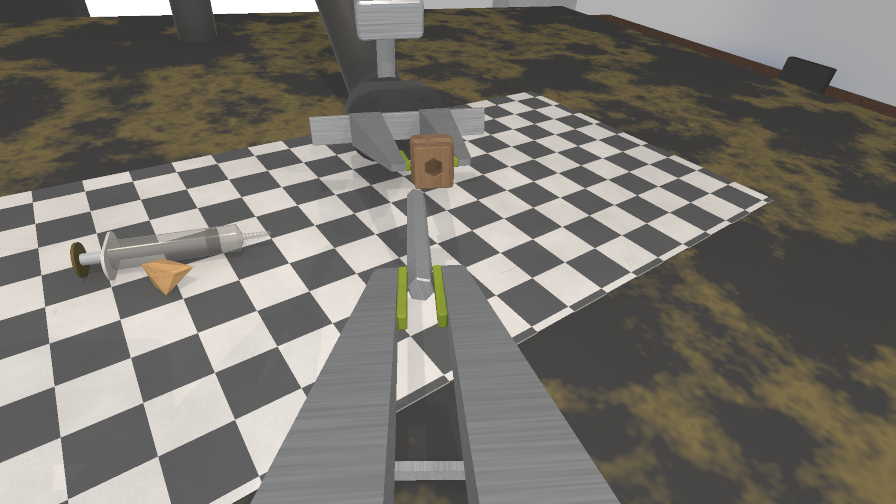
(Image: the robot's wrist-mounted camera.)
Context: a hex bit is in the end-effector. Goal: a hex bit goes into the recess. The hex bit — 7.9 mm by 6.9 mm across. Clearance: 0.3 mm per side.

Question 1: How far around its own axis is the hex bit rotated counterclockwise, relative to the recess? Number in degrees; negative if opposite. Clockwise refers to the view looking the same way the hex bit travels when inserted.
+16.2
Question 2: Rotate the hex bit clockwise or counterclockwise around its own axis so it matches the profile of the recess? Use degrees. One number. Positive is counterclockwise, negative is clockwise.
-16.2
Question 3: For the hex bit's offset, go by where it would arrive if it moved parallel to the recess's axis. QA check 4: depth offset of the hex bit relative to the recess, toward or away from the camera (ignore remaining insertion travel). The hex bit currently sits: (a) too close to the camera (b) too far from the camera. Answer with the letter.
b
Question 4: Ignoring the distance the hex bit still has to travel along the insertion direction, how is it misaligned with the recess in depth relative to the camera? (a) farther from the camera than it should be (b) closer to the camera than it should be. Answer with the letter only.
a
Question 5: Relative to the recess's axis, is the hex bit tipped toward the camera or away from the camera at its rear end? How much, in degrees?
away, 0.4 degrees
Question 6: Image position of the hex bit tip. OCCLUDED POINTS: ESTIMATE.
[415, 196]
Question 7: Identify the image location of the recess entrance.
[433, 168]
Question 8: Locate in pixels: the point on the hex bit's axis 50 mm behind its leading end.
[418, 244]
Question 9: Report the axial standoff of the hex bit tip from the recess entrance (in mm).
16 mm
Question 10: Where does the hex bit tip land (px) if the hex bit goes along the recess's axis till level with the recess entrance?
[415, 185]
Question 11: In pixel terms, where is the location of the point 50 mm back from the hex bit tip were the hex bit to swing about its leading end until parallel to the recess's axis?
[417, 243]
